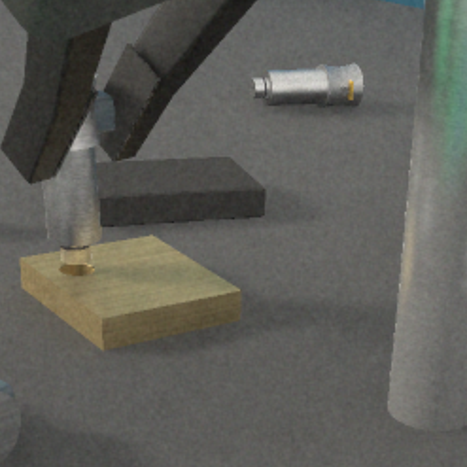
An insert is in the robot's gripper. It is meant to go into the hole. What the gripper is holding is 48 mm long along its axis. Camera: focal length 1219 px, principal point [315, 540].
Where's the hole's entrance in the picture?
[76, 269]

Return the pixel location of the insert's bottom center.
[76, 259]

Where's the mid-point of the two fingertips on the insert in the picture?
[70, 151]

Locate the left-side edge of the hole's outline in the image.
[59, 269]

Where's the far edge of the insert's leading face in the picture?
[76, 254]

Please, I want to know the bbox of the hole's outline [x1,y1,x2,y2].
[59, 263, 94, 275]

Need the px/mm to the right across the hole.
3.8

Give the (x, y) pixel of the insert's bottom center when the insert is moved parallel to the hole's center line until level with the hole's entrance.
[76, 269]

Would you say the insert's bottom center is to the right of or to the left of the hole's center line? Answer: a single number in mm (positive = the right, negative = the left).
0.0

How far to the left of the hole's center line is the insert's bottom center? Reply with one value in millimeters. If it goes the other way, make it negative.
0.0

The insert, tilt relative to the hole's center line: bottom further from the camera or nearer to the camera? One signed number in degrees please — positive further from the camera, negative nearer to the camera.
0
